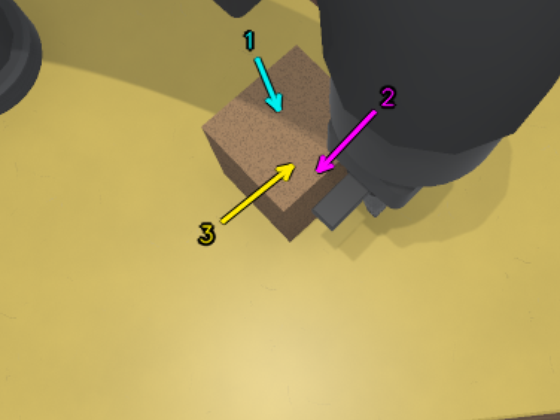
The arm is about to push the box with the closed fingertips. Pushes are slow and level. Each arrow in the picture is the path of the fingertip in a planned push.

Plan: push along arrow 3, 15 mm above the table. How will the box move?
It slides along with almost no turn.
